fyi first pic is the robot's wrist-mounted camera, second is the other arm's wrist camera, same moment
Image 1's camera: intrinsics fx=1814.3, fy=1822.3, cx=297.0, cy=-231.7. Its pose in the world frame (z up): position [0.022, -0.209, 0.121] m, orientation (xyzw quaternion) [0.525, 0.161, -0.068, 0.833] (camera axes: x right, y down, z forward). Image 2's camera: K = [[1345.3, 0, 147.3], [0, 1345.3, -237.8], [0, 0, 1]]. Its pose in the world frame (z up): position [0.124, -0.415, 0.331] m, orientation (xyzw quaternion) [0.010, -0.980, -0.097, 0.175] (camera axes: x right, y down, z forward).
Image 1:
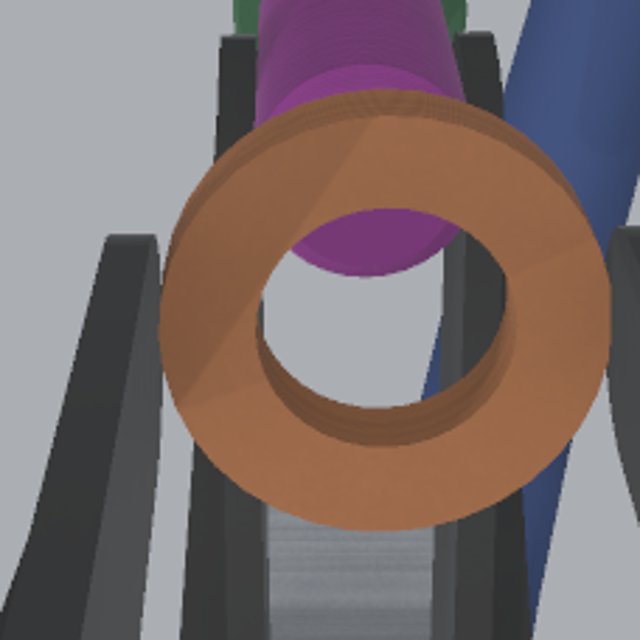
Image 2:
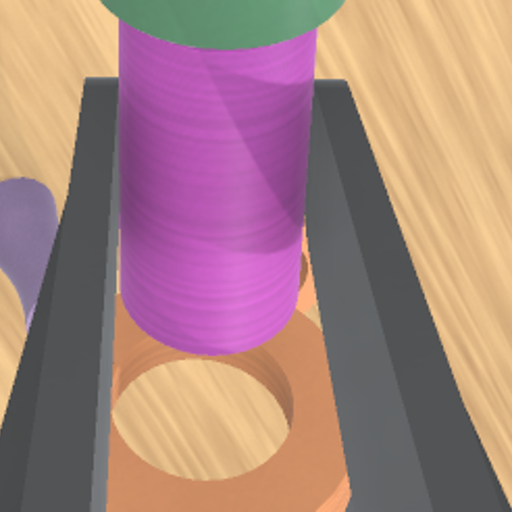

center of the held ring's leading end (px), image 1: [381, 293]
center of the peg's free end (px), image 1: [367, 182]
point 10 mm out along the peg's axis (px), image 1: [372, 236]
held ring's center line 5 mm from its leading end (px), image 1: [386, 326]
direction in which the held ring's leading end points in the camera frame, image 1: [-0.03, -0.22, 0.98]
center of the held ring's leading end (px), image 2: [201, 397]
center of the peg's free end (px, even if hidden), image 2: [208, 295]
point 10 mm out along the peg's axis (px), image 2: [206, 361]
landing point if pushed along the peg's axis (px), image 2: [203, 332]
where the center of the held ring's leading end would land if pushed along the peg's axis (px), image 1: [375, 237]
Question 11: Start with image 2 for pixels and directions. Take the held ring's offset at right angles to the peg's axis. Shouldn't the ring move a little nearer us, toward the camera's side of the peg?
No
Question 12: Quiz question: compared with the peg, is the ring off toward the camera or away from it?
Toward it
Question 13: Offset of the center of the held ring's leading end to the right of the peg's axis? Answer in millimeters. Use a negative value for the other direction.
0
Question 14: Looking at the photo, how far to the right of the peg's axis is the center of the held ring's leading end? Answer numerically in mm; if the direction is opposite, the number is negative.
0
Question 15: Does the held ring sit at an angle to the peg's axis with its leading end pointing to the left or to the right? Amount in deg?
right, 1°
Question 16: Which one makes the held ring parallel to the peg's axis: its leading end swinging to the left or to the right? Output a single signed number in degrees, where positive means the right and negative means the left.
-1
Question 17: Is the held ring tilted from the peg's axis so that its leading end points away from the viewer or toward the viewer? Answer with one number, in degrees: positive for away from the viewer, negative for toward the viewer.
1
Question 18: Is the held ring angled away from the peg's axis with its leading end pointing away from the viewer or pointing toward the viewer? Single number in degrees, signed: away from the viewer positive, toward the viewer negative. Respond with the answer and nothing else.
1
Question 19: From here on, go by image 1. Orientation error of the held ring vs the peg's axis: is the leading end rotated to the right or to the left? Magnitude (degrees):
left, 1°
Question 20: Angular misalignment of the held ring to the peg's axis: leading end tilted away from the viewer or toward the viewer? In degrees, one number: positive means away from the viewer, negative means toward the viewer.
-1
